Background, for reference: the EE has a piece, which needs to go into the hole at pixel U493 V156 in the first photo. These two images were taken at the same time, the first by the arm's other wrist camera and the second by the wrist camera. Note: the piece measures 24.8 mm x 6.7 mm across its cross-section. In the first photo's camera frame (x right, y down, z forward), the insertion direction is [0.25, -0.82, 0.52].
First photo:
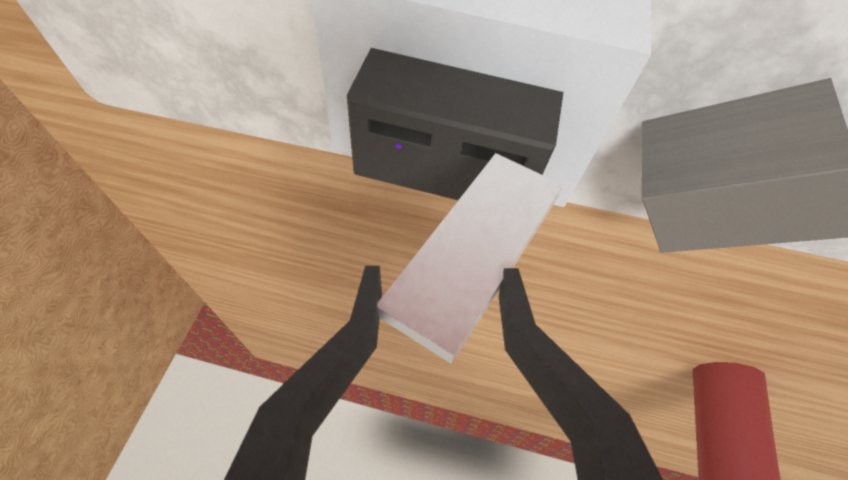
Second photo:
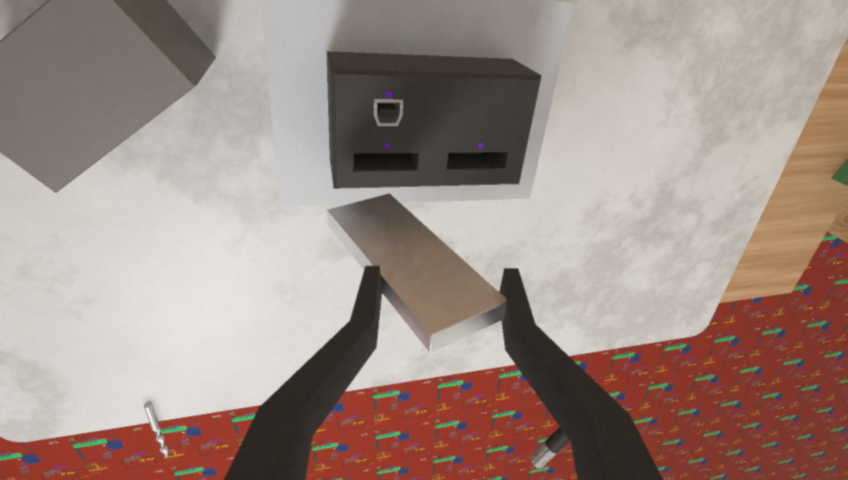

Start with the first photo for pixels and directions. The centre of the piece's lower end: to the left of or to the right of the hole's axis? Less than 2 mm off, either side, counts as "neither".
right
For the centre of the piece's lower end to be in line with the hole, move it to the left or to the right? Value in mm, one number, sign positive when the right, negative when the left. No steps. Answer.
-12.8
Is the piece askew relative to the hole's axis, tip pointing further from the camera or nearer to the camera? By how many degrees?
further, 2 degrees
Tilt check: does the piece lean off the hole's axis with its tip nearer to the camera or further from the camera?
further
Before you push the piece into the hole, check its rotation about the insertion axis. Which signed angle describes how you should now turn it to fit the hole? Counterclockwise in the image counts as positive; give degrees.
-4°
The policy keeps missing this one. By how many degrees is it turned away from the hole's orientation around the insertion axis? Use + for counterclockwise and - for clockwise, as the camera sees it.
4°
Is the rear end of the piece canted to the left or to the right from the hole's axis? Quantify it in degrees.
left, 19 degrees
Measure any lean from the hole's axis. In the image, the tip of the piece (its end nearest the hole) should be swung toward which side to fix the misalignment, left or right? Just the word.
left
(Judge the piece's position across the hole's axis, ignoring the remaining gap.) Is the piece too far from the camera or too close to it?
Too close to the camera, by 10.5 mm.
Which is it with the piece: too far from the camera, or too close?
Too close to the camera, 10.5 mm.
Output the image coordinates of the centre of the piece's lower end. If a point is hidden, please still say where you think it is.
x=526, y=175
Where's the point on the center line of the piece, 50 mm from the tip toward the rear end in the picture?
x=449, y=283
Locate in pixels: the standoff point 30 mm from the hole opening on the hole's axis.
x=478, y=219
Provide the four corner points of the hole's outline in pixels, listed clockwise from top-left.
x=462, y=142, x=528, y=158, x=523, y=170, x=460, y=155
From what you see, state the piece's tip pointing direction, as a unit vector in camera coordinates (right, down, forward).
[0.55, -0.69, 0.47]
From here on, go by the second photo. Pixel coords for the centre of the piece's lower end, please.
x=359, y=208
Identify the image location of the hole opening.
x=386, y=162
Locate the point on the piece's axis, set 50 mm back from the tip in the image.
x=432, y=286
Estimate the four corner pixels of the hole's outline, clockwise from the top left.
x=353, y=153, x=418, y=153, x=417, y=169, x=353, y=171
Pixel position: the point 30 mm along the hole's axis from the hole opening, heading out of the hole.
x=400, y=197
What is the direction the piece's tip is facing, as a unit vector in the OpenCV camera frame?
[-0.52, -0.49, 0.70]
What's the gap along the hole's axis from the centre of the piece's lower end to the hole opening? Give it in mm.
15.5 mm
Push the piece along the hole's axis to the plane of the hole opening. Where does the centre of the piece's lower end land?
x=355, y=189
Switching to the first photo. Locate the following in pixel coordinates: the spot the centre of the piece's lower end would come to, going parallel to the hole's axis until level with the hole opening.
x=532, y=142
